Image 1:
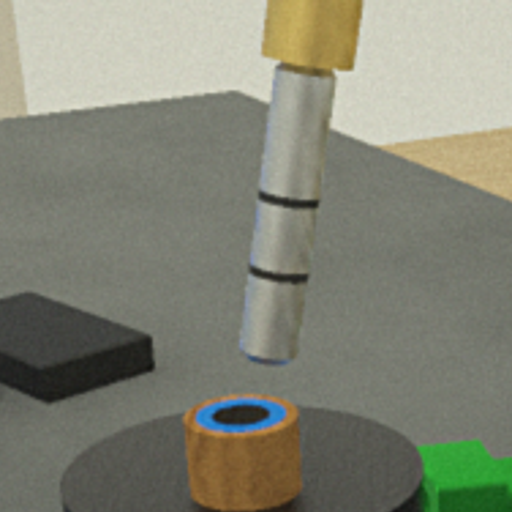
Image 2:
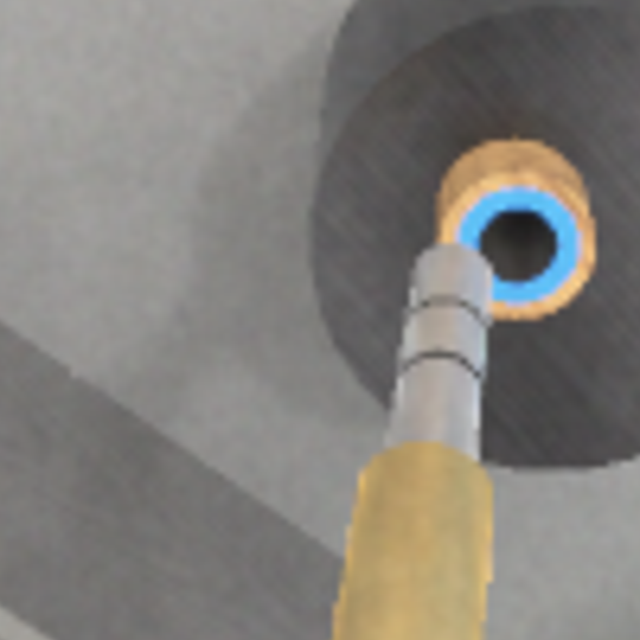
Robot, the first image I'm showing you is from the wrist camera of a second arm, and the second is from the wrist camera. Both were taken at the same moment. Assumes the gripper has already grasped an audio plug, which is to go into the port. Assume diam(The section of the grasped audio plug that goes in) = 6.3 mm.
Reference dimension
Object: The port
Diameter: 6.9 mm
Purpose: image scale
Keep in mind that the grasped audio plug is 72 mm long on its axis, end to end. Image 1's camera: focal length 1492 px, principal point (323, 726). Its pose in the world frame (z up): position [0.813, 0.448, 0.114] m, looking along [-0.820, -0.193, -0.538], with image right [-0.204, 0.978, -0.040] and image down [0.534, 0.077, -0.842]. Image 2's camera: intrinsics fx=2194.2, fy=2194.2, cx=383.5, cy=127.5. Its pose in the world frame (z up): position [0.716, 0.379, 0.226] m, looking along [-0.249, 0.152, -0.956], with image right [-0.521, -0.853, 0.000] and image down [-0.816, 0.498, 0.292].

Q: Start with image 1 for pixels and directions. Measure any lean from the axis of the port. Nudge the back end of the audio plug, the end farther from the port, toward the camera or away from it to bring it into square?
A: Toward the camera
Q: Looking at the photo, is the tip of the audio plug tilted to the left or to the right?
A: To the left.
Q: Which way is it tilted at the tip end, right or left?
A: left
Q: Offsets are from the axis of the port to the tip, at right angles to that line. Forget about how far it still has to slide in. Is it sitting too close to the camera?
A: Yes
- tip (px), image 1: (267, 359)
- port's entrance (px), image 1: (240, 415)
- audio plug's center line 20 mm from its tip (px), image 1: (293, 167)
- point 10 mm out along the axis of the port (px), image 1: (234, 328)
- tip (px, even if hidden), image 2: (453, 270)
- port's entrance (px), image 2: (517, 245)
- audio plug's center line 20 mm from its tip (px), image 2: (435, 413)
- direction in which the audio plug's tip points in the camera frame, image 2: [0.09, -0.46, 0.88]
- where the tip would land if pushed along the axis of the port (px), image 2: (450, 237)
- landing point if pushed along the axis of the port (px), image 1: (271, 428)
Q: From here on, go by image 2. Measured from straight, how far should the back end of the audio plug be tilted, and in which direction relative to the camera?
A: 10°, toward the camera
